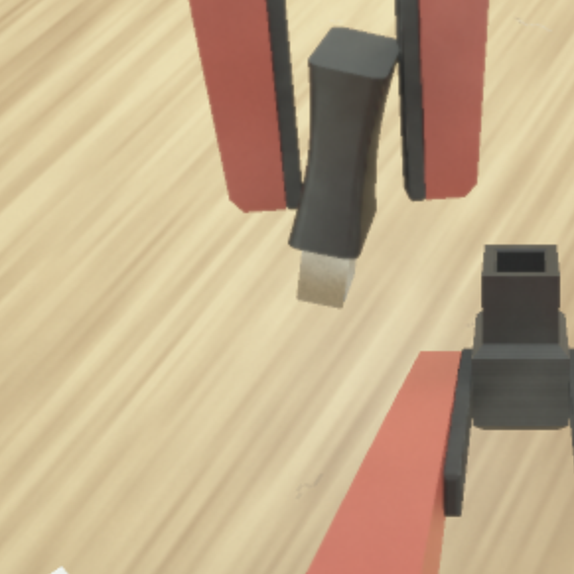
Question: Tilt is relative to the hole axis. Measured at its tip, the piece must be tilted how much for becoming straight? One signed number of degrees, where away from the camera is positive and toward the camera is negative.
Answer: -9°
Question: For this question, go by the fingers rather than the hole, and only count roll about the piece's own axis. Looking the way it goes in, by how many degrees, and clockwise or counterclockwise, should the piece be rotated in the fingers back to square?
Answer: It should be rotated 15° counterclockwise back to square.
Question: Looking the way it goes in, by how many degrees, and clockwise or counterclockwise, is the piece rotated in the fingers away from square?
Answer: It's rotated 15° clockwise away from square.
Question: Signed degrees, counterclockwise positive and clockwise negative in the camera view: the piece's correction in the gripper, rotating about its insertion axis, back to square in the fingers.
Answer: 15°
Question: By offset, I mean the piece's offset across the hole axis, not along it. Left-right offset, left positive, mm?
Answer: 26.2 mm
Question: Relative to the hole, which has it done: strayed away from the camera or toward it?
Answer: toward
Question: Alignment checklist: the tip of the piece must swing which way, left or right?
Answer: right
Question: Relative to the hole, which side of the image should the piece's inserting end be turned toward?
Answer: Right
